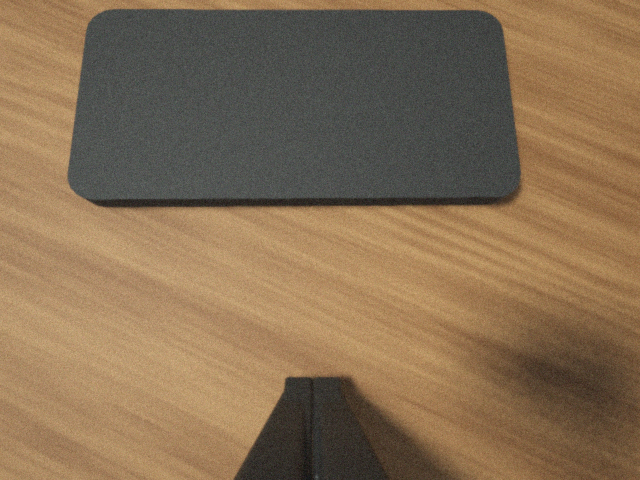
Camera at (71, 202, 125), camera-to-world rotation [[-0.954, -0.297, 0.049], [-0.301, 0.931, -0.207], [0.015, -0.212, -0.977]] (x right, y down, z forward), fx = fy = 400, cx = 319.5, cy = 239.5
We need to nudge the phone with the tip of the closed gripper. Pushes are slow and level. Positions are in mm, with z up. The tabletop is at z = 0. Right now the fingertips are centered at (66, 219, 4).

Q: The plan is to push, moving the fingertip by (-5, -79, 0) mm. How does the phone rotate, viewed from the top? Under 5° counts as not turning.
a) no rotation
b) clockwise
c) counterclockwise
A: c

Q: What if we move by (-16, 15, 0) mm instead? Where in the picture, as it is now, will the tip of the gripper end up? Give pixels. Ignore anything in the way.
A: (351, 463)

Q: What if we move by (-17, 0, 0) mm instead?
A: (370, 408)

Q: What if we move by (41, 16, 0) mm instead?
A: (159, 400)
